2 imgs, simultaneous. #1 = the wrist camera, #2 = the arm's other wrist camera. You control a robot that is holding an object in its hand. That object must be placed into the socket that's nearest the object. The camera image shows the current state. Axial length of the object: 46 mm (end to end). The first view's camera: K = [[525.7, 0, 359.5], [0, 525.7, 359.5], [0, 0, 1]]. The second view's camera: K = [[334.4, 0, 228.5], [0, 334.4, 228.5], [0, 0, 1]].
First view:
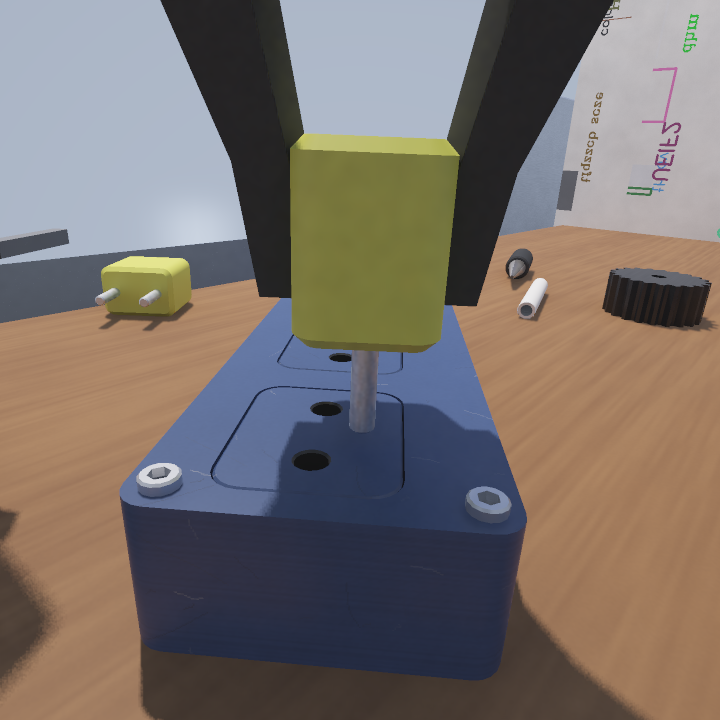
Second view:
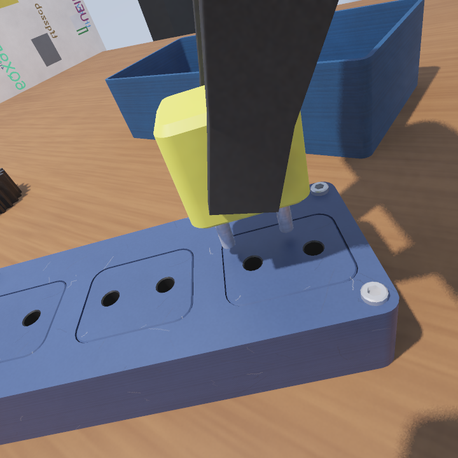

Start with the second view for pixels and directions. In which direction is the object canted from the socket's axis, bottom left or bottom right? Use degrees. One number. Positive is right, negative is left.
-1
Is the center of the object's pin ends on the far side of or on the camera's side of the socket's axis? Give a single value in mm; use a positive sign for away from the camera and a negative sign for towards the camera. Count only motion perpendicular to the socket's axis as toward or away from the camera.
7.4
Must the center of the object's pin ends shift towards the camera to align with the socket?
yes
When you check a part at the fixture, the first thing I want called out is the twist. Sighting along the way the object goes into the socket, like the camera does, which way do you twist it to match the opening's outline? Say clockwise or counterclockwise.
clockwise
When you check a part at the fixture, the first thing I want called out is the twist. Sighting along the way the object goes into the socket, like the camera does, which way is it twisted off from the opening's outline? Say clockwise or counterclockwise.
counterclockwise
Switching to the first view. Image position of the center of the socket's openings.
(319, 431)
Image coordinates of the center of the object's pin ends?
(363, 403)
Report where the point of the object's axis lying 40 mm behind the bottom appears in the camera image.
(373, 180)
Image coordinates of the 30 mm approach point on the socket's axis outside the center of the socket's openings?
(321, 266)
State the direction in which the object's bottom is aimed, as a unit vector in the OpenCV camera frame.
[-0.04, 0.93, 0.38]
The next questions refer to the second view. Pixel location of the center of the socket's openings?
(282, 255)
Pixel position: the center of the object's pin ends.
(257, 237)
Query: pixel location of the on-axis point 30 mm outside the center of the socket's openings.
(262, 173)
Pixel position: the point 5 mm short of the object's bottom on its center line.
(254, 225)
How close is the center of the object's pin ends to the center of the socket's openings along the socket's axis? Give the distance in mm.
3.2 mm
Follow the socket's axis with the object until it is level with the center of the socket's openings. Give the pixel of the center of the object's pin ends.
(259, 244)
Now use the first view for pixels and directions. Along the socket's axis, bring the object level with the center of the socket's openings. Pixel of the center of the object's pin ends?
(362, 419)
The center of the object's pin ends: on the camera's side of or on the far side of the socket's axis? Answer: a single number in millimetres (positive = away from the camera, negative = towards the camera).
5.4
